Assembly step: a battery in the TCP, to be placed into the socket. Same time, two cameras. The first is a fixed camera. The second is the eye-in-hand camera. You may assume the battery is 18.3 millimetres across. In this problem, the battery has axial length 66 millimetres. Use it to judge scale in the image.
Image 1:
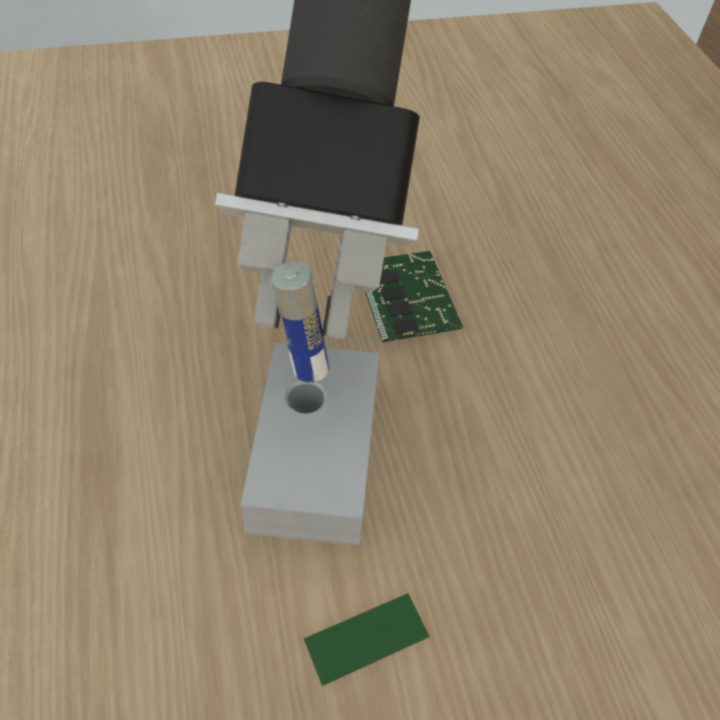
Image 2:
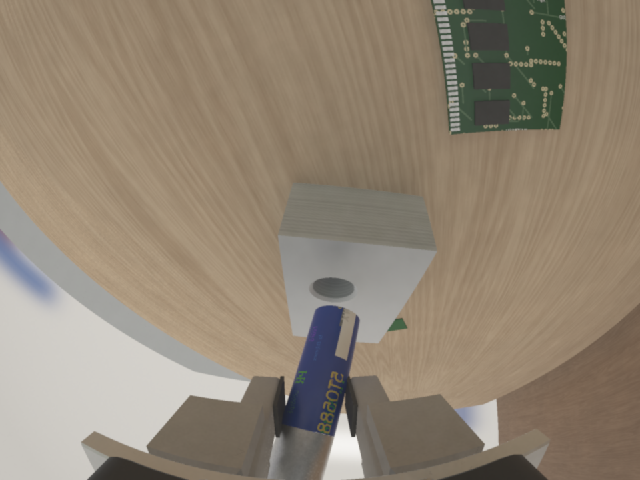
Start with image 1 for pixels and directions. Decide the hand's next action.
Tilt the battery's back end 8° right and 4° to the near side, pivoting on its tip. Shift the battery 3.2 mm left and 6.1 mm to the near side. Then guide it straight in.
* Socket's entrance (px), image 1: (306, 396)
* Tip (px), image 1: (311, 369)
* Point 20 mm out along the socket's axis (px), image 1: (305, 373)
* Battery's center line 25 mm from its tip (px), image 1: (304, 335)
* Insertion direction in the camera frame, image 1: [-0.05, 0.61, 0.79]
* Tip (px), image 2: (337, 316)
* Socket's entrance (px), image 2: (333, 290)
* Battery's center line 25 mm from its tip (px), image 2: (322, 376)
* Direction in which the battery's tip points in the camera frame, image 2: [0.25, -0.71, 0.66]
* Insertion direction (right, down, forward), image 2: [0.11, -0.76, 0.64]
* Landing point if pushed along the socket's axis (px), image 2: (339, 283)
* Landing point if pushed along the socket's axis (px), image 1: (312, 387)

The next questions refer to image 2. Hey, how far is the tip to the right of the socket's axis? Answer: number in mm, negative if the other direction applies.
2.5

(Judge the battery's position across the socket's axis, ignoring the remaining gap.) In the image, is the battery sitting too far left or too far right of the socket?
Right

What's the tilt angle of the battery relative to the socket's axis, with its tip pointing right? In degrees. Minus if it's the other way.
8

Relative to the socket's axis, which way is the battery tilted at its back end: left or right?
Left
